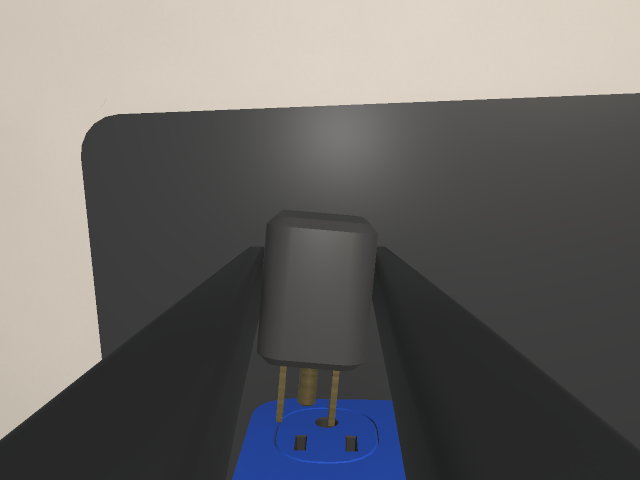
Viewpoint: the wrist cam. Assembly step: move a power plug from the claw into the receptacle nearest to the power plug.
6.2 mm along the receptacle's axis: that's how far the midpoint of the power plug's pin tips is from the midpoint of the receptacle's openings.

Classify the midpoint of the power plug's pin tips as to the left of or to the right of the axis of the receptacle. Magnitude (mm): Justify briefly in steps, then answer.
Tip at (305, 412), receptacle at (326, 432)
Gap along the axis ≈ 6.2 mm
Pushed straight in, it lands at (305, 434)
Its miss has a component of 20.6 px to the left
Scale that way ≈ 3.88 px/mm
Offset = 20.6 / 3.88 = 5.3 mm
=> Left, 5.3 mm
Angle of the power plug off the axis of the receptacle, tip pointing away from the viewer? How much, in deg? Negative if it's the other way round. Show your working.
If it were straight, the power plug would be seen about 64° from end-on
It's seen about 68° from end-on
Its back end leans 68 - 64 = 4° away from the viewer, so its tip points toward the viewer
=> -4
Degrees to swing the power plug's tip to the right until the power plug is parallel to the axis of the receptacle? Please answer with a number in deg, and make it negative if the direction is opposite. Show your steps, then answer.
Tip at (305, 412)
50 mm back along its center line: (322, 217)
If it were straight, that would be at (305, 217)
The difference has a component of 16.9 px to the right
At about 4.09 px/mm, that's 16.9 / 4.09 = 4.1 mm
Its back end leans asin(4.1 / 50) = 5° that way, so its tip points to the left
=> 5
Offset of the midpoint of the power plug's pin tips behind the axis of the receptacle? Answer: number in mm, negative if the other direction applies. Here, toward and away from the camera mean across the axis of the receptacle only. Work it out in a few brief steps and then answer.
Tip at (305, 412), receptacle at (326, 432)
Gap along the axis ≈ 6.2 mm
Pushed straight in, it lands at (305, 434)
Its miss has a component of 1.6 px toward the viewer
Scale that way ≈ 1.9 px/mm
Offset = 1.6 / 1.9 = 0.8 mm
=> -0.8
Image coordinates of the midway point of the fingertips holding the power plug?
(317, 264)
